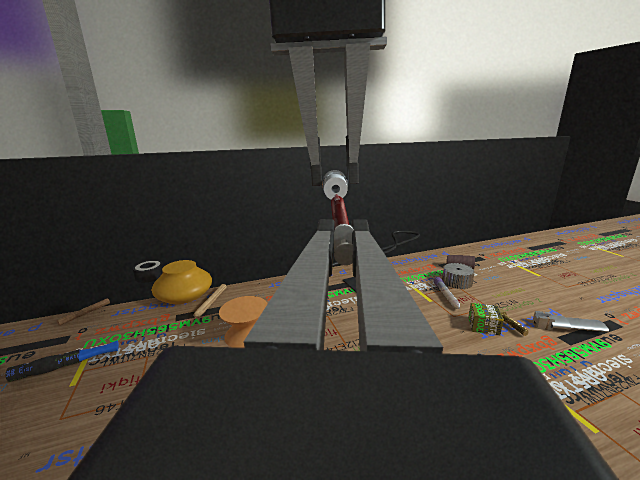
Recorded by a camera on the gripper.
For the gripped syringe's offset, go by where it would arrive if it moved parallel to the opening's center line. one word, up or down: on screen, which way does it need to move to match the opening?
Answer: up
